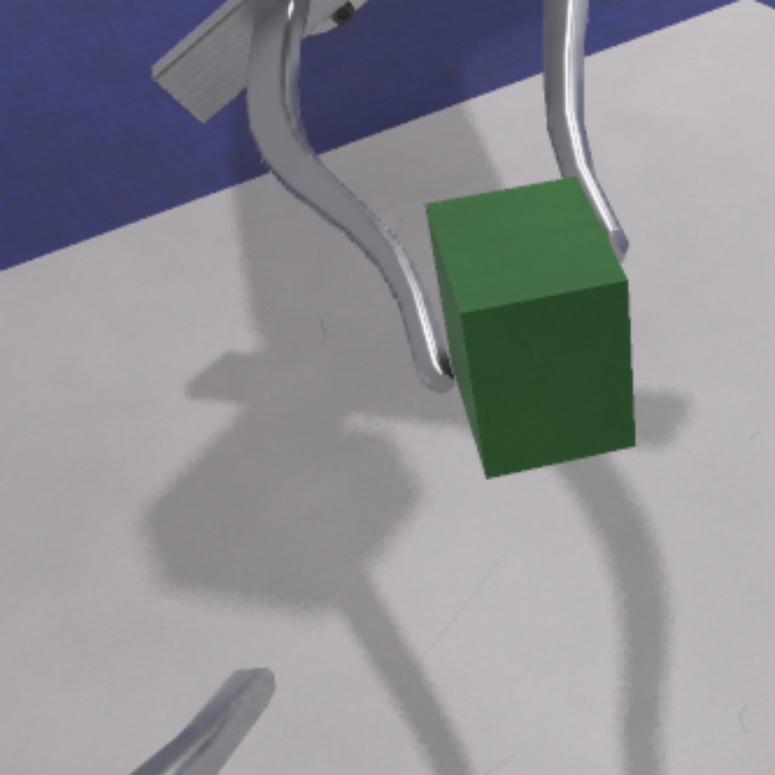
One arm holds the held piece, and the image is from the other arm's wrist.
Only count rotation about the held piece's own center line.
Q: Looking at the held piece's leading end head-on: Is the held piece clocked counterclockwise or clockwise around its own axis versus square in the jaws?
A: Clockwise
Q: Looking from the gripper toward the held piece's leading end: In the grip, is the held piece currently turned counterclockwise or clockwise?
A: Counterclockwise
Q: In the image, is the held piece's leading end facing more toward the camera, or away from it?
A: Toward
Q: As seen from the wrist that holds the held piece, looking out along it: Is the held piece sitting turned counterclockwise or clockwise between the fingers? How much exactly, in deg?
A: Counterclockwise, 32 deg
